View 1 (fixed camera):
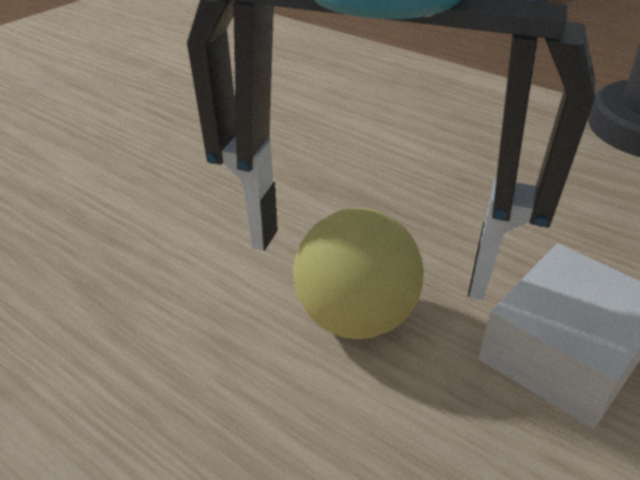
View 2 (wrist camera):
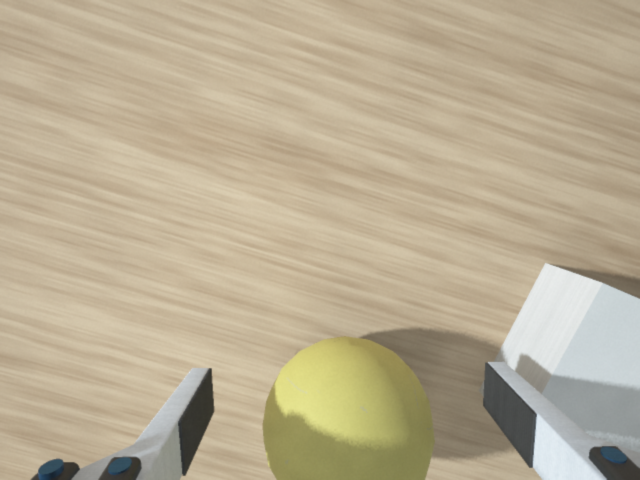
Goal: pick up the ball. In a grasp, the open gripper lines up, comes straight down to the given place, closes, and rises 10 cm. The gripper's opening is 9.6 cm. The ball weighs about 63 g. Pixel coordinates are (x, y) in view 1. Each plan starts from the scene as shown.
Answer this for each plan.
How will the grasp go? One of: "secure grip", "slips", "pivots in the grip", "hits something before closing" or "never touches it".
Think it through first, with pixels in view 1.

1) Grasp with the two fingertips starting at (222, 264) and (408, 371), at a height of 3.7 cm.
Way in: clear.
Between the pads: nothing. They close 0.3 cm to the side of it.
Answer: never touches it

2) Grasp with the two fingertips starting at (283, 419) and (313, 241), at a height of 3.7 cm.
Way in: a finger hits the ball at (331, 215).
Answer: hits something before closing

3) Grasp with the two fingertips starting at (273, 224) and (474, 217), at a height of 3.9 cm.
Way in: clear.
The fingers overlap it by 1.4 cm from their tips.
They meet a corner or a slope.
That's too steep for friction to hold.
Answer: slips

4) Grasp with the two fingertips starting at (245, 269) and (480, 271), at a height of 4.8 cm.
Way in: clear.
The fingers overlap it by 0.9 cm from their tips.
They meet a corner or a slope.
That's too steep for friction to hold.
Answer: slips

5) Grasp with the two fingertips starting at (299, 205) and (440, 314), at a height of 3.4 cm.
Way in: clear.
The fingers overlap it by 2.4 cm from their tips.
Width at the pads: 5.6 cm
Once gripped, the pads press on it about 10° from head-on.
Weight: about 63 g
Center of mass: (358, 273), 0.6 cm horizontally from the middle of where it's gripped
The pads can hold that.
Answer: secure grip

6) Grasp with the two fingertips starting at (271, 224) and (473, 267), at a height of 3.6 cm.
Way in: clear.
The fingers overlap it by 2.2 cm from their tips.
Width at the pads: 5.4 cm
Once gripped, the pads press on it about 15° from head-on.
Weight: about 63 g
Center of mass: (358, 273), 1.2 cm horizontally from the middle of where it's gripped
The pads can hold that.
Answer: secure grip

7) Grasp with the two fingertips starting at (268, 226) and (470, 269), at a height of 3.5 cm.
Way in: clear.
The fingers overlap it by 2.3 cm from their tips.
Width at the pads: 5.5 cm
Once gripped, the pads press on it about 15° from head-on.
Weight: about 63 g
Center of mass: (358, 273), 1.2 cm horizontally from the middle of where it's gripped
The pads can hold that.
Answer: secure grip

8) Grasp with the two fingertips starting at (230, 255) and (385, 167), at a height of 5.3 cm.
Way in: clear.
Between the pads: nothing. They close 0.1 cm short of it.
Answer: never touches it
